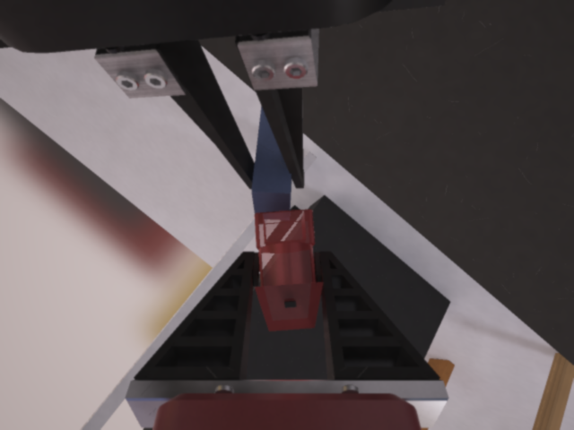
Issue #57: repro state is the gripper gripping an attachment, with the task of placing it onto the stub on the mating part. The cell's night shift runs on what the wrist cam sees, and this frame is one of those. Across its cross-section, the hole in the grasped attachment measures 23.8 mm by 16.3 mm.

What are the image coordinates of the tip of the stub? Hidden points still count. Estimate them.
(271, 207)

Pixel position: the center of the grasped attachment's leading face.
(283, 217)

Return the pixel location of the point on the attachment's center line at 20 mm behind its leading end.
(286, 265)

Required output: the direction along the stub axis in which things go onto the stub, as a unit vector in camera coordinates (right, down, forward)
[0.05, -0.87, 0.49]

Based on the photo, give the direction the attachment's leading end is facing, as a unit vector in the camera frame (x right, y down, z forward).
[-0.07, -0.98, 0.18]

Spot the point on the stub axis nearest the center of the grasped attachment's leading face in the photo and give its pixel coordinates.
(270, 221)

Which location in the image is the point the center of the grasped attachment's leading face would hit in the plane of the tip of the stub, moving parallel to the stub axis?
(284, 203)

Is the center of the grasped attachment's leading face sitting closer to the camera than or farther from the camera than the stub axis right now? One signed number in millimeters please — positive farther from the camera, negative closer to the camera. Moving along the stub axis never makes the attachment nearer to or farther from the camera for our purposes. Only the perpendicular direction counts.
-4.0

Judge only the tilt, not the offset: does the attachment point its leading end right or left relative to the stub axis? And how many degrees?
8.0 degrees left

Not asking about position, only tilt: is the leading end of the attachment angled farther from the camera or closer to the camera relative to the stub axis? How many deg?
18.5 degrees closer

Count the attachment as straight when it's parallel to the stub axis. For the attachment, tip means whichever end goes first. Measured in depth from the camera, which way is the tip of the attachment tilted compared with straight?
Toward the camera

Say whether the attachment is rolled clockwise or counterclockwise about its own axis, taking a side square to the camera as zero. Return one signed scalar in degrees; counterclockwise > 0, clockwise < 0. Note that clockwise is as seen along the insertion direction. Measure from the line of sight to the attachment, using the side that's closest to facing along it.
-0.5
